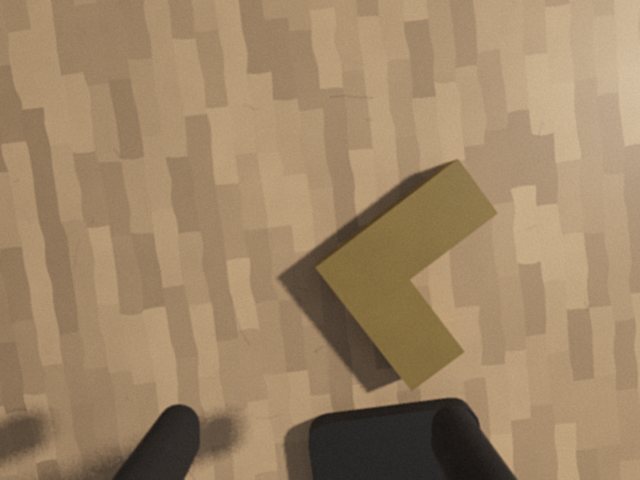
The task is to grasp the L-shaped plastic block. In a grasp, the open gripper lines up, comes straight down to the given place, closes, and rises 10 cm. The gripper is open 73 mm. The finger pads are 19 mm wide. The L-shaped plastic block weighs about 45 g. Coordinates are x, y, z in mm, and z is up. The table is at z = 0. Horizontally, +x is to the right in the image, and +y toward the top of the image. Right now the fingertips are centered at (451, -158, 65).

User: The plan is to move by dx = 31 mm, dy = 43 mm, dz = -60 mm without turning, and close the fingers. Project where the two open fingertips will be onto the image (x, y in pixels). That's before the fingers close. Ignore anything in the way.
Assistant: (304, 269) and (466, 270)

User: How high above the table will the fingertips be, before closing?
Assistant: 5 mm

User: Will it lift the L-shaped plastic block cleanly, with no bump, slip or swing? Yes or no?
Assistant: Yes

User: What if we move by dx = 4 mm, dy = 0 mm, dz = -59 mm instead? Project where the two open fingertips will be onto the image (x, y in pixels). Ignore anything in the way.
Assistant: (245, 362) and (405, 363)

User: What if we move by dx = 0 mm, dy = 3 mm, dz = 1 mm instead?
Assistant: (200, 422) and (430, 423)
